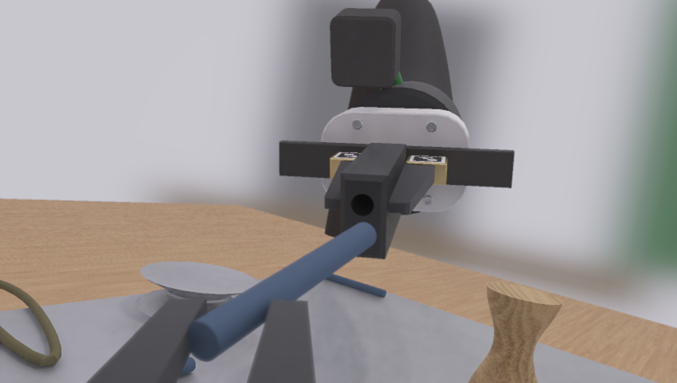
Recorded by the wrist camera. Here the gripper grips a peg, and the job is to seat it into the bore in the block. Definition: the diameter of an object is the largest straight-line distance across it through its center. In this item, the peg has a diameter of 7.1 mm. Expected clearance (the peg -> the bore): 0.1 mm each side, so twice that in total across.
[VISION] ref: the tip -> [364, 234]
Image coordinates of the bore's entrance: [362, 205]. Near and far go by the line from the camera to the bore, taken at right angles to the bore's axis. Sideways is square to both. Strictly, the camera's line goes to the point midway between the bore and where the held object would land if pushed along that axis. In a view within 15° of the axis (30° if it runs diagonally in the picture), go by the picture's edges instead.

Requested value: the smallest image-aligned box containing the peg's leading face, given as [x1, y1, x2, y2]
[352, 222, 376, 247]

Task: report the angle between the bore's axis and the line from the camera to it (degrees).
17

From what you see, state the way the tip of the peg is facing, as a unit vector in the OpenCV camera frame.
[0.43, -0.19, 0.88]

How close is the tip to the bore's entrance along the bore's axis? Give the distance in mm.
24.8 mm

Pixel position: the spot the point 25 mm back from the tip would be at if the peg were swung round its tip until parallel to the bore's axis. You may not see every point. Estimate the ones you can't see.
[347, 267]

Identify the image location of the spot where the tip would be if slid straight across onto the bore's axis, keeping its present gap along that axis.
[348, 227]

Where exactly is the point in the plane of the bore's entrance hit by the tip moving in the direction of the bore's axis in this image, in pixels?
[376, 211]

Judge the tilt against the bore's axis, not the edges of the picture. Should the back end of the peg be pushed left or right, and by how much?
Right, 13°

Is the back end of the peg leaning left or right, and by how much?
Left, 13°

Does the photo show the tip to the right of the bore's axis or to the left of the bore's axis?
Right

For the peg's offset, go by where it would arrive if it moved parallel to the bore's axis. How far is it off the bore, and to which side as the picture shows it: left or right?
4.9 mm to the right
